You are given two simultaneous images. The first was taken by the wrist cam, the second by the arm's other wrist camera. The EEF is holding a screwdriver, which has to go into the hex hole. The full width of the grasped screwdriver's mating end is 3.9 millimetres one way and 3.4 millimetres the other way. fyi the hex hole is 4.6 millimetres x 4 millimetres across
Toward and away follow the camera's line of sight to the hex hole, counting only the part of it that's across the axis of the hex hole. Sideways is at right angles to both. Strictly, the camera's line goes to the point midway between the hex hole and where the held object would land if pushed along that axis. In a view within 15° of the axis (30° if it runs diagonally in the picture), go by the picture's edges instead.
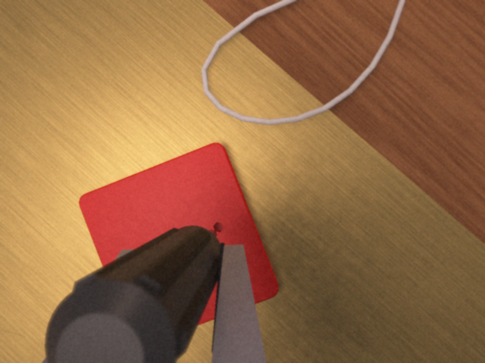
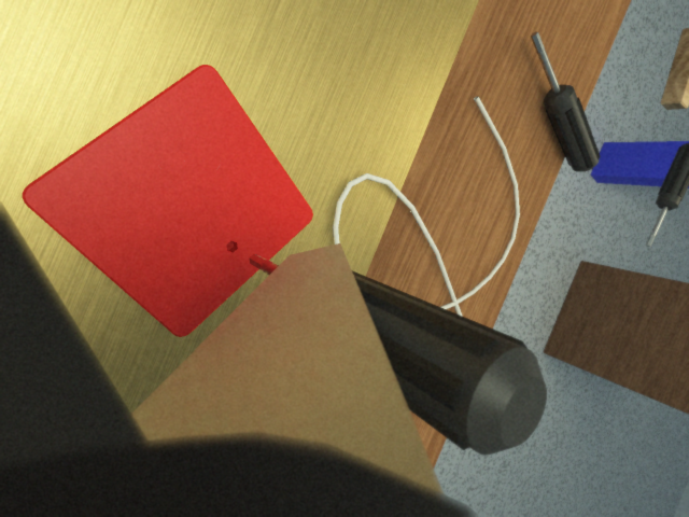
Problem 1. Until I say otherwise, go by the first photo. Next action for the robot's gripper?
It's lined up and straight, so guide it straight in.

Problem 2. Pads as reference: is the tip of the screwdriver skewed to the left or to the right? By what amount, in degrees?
0°
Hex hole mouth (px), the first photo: [218, 227]
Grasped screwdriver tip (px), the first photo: [212, 234]
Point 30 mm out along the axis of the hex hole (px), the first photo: [208, 238]
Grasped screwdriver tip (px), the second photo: [254, 259]
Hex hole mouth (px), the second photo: [232, 246]
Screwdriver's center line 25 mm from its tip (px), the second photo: [287, 278]
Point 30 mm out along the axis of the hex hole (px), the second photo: [264, 264]
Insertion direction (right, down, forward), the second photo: [-0.55, -0.21, 0.81]
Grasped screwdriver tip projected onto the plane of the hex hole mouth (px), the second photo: [232, 247]
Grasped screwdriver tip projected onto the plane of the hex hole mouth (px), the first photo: [218, 227]
